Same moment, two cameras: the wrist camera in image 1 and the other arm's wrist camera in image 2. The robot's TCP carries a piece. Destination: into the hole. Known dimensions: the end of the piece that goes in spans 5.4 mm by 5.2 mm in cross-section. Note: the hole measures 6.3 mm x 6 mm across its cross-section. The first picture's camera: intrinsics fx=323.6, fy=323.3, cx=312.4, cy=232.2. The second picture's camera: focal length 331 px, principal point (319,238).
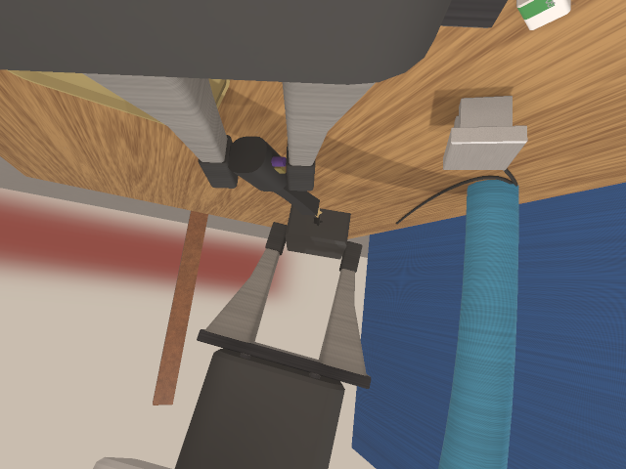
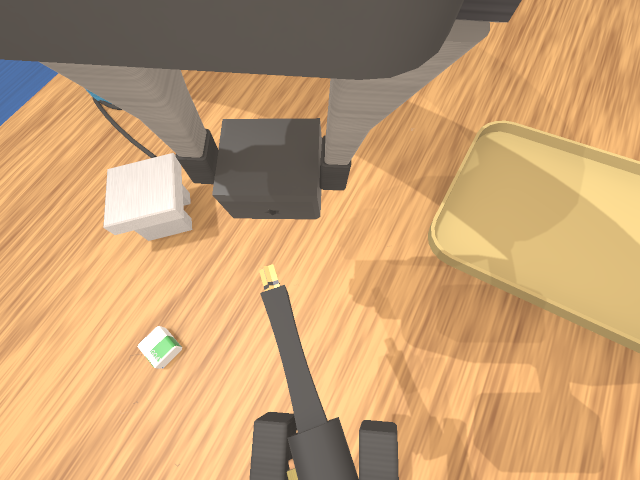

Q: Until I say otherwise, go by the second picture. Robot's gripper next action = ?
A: Tilt the piece's rear end 19 degrees left and 14 degrees to the far side, pivoting on its tip. Shift the piece 0.5 mm right and 4.0 mm to the far side. Then push it straight in.
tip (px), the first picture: (317,212)
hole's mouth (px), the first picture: (317,220)
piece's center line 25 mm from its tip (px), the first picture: (297,196)
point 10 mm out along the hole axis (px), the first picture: (318,214)
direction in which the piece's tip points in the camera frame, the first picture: [0.35, 0.22, 0.91]
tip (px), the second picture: (267,267)
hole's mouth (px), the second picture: (273,212)
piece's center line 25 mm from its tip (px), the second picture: (288,341)
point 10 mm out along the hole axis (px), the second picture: (271,238)
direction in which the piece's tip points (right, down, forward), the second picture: [-0.32, -0.84, 0.43]
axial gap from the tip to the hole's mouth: 21.2 mm
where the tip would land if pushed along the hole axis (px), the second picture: (272,208)
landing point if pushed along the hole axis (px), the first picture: (315,227)

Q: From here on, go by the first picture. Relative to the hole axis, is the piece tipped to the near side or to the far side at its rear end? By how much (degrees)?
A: 8 degrees to the near side
